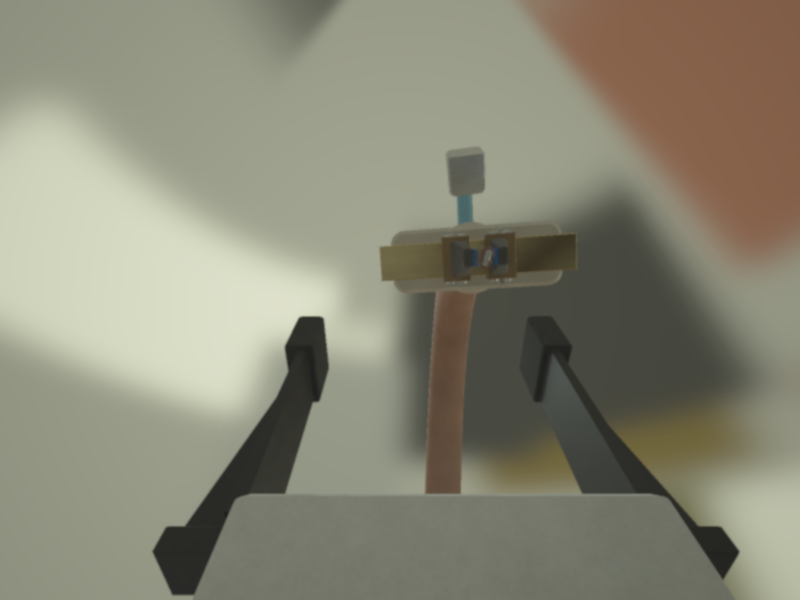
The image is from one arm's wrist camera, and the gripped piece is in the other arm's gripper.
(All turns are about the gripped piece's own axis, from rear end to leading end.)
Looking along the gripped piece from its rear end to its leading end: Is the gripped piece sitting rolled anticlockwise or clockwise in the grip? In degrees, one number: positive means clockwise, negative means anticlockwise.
-18

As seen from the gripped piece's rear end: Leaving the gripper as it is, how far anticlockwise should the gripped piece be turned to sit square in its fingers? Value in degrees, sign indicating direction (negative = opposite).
-18
